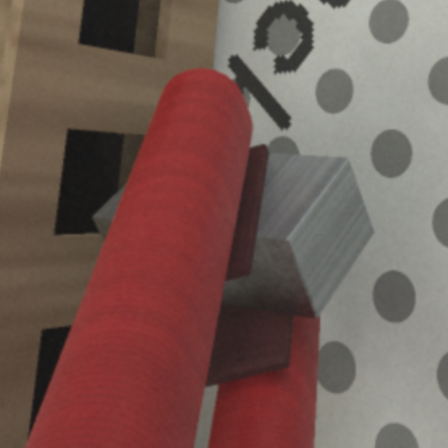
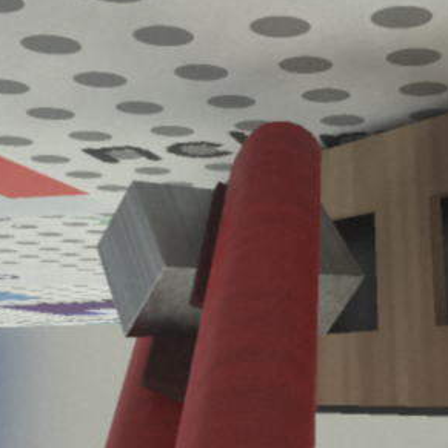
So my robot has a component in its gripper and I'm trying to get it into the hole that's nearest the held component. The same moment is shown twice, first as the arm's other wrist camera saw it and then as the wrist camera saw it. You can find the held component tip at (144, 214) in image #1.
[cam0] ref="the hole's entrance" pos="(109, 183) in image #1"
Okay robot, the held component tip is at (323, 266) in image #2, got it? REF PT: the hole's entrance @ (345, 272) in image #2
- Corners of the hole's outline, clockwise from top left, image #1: (67, 128), (157, 135), (147, 233), (53, 237)
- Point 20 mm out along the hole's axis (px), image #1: (222, 192)
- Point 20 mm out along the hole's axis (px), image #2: (231, 264)
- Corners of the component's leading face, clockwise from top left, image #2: (321, 201), (366, 276), (325, 336), (285, 258)
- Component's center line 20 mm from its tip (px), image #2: (201, 260)
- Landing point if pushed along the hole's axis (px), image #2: (361, 269)
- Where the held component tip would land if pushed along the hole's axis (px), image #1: (105, 210)
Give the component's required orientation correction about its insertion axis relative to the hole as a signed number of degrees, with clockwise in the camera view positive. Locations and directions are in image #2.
39°
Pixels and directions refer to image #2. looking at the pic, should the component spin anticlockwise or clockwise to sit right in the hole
clockwise
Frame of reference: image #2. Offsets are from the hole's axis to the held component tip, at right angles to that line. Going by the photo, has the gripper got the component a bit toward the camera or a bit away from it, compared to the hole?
A bit toward the camera, 3.6 mm.
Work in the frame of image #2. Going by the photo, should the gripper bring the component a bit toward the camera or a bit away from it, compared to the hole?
A bit away from the camera, 3.6 mm.
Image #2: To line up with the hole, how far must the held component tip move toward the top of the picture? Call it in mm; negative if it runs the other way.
-0.5
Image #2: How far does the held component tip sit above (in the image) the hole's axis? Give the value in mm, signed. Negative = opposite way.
0.5
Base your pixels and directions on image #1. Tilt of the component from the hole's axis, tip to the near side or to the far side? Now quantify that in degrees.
1 deg to the far side
